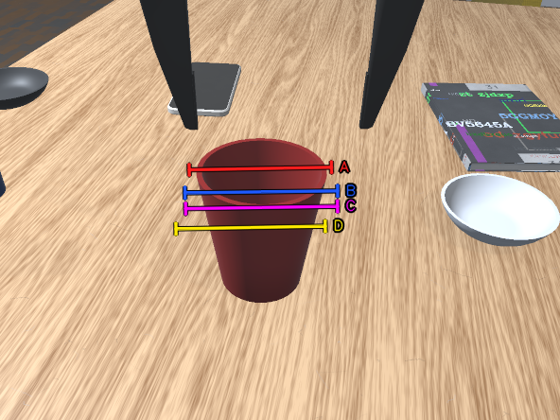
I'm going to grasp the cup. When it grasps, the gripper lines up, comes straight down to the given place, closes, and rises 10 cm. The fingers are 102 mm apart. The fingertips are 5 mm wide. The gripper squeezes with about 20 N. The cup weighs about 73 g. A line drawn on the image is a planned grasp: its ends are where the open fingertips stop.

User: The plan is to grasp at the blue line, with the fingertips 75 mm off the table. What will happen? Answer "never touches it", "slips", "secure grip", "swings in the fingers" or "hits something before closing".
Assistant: secure grip
